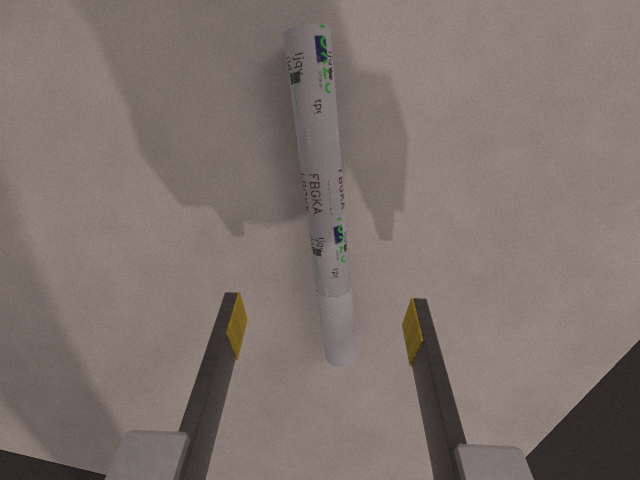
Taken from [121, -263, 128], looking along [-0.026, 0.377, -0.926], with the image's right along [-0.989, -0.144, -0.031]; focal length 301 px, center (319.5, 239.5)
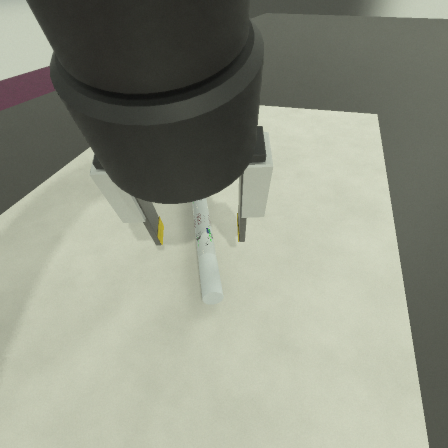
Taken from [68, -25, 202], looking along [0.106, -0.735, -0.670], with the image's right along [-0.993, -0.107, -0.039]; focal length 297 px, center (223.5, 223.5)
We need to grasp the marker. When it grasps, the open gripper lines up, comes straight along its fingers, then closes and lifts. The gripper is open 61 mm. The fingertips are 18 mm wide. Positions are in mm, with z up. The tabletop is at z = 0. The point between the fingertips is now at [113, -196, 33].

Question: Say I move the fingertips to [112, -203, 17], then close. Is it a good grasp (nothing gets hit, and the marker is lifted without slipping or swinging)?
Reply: No

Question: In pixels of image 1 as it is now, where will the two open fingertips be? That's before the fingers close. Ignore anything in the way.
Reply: [258, 271] and [403, 275]

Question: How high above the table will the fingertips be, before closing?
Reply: 17 mm
